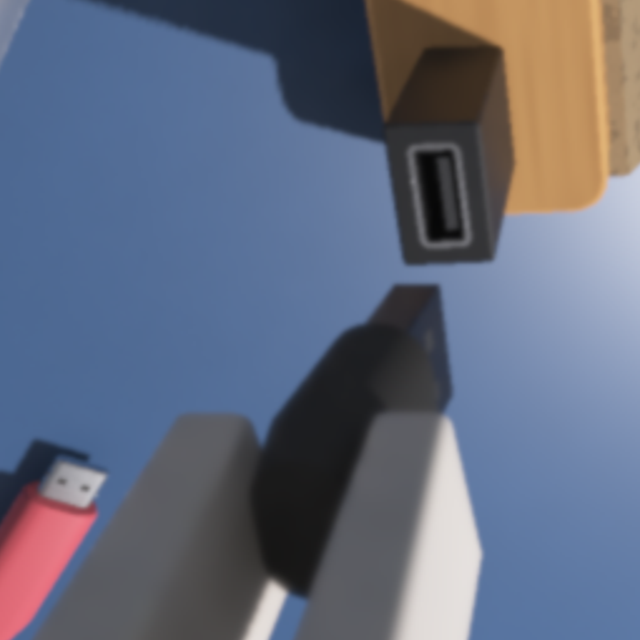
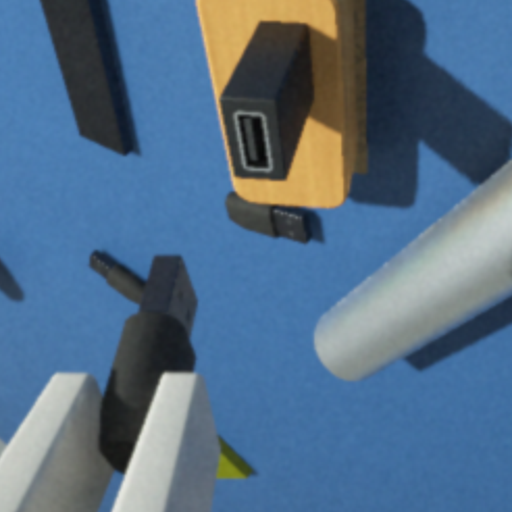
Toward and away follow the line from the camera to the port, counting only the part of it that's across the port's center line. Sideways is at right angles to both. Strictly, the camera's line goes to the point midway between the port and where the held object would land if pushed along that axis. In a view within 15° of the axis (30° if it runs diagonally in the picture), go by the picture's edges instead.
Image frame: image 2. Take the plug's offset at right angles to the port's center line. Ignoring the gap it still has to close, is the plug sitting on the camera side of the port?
No
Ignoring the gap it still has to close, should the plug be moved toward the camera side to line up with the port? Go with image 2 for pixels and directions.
Yes
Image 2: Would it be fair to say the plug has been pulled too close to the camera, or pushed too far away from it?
pushed
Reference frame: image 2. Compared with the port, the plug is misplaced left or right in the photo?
Left
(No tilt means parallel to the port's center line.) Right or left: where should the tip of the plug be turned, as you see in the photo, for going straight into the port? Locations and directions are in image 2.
right
